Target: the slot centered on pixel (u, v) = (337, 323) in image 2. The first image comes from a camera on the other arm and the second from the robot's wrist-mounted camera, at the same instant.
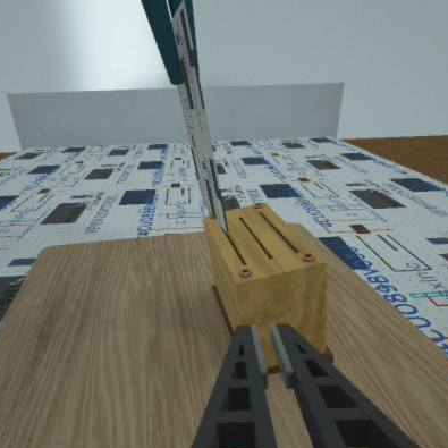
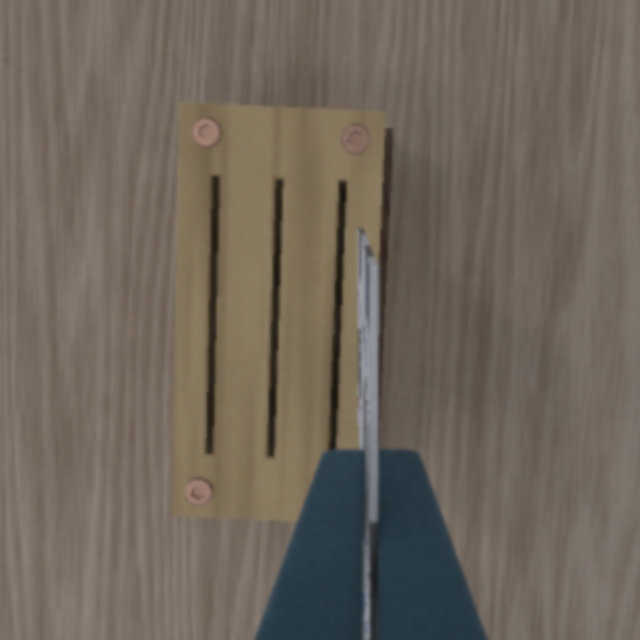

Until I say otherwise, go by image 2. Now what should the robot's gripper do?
Swing the held card's tail end 4° toward the top of the picture, pivoting on its tip. Turn it 2° clockwise, as seen from its tail end. Move the held card 0.0047 m left and 0.0088 m toward the top of the picture. Then push it straight in.
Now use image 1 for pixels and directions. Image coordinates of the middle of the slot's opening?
(230,240)
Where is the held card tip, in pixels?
(214,217)
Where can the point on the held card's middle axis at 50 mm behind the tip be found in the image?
(192,113)
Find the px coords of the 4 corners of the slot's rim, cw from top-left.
(218,221), (220,221), (246,263), (243,264)
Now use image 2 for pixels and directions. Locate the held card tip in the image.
(361,374)
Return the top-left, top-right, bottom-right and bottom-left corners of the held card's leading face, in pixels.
(358,235), (363,235), (363,505), (358,505)
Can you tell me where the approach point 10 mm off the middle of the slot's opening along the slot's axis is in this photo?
(335,326)
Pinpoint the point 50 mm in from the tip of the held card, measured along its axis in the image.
(366,438)
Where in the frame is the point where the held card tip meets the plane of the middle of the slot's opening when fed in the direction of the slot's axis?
(361,367)
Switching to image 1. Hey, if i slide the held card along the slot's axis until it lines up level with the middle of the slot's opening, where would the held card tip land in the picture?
(217,235)
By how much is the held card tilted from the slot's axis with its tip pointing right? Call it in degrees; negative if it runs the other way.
2
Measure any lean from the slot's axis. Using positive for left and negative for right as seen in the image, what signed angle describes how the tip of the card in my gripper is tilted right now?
-2°
